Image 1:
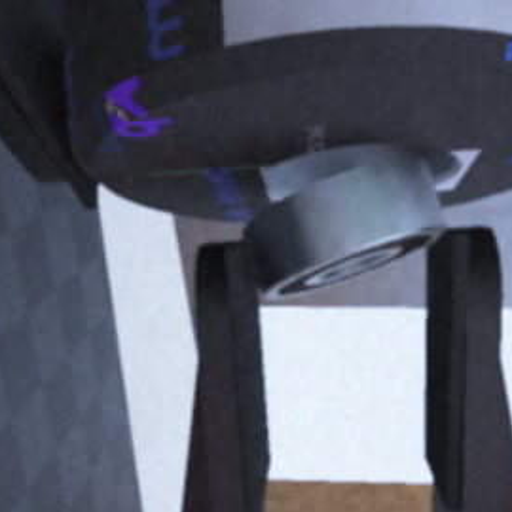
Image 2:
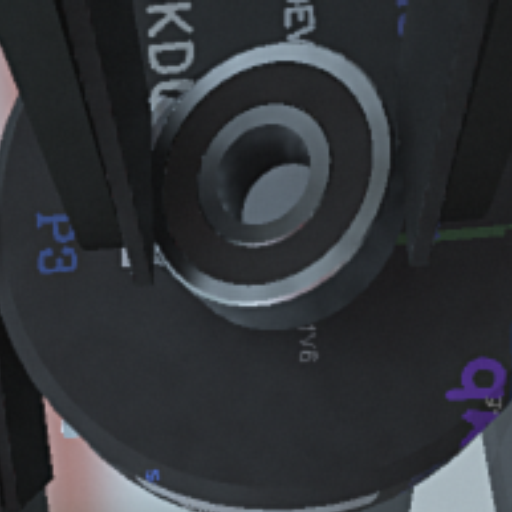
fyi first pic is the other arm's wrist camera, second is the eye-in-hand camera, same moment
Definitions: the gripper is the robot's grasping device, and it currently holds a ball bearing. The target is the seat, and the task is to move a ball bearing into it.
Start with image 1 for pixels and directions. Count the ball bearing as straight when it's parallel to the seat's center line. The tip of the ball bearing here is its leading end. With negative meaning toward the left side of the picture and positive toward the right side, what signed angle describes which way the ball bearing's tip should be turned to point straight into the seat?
+16.0°
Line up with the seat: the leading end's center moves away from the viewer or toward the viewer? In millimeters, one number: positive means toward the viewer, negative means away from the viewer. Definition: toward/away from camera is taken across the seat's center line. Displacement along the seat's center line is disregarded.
-6
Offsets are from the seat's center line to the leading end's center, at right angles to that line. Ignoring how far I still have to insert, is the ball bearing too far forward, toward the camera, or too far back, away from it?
It's too far forward.
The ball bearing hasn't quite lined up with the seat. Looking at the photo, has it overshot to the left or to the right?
It has overshot to the left.
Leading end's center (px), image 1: (333, 203)
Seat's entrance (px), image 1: (360, 177)
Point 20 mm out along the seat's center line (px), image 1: (365, 326)
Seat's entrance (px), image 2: (247, 180)
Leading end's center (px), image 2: (285, 210)
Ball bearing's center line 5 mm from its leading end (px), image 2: (272, 189)
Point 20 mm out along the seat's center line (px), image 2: (240, 70)
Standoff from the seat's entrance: 5 mm
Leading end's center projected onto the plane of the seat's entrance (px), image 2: (285, 229)
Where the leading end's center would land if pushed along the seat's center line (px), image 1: (331, 166)
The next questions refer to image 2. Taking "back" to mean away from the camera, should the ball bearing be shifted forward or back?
back
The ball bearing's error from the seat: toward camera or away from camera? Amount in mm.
Toward camera, 6 mm.
